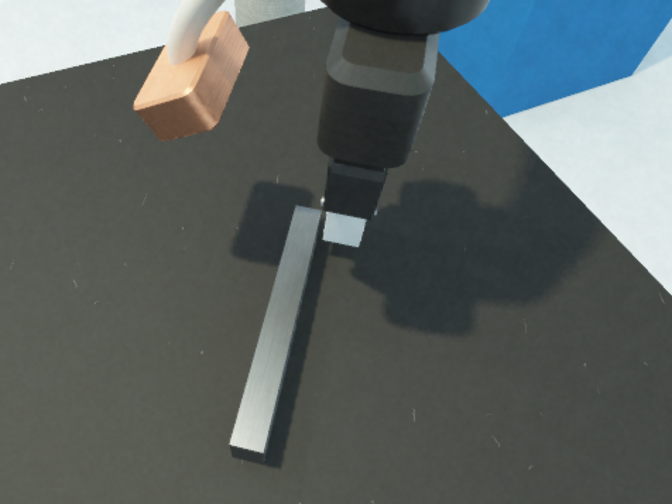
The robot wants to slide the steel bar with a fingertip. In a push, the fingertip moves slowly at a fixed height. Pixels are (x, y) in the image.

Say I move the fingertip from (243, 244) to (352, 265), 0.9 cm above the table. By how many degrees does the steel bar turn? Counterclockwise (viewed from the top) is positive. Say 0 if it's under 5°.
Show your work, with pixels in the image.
In the image, it goes mostly right.
The center of mass is at (281, 322).
The push's line passes above the center of mass.
Pushing right, above the center of mass, turns it clockwise.
Answer: -35
